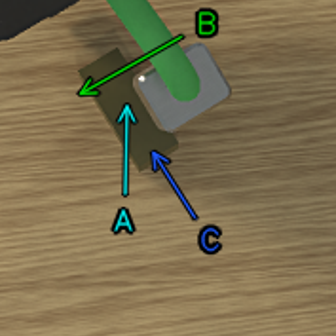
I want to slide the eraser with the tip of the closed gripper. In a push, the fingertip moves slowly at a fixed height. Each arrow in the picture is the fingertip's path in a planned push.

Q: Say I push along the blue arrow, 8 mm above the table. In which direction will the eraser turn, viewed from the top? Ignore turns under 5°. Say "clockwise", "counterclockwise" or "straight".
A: straight

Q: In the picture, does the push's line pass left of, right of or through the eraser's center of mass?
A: Through it

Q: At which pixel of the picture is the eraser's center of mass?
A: (128, 109)

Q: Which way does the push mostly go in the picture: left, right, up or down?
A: up

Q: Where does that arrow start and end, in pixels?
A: From (195, 217) to (153, 152)
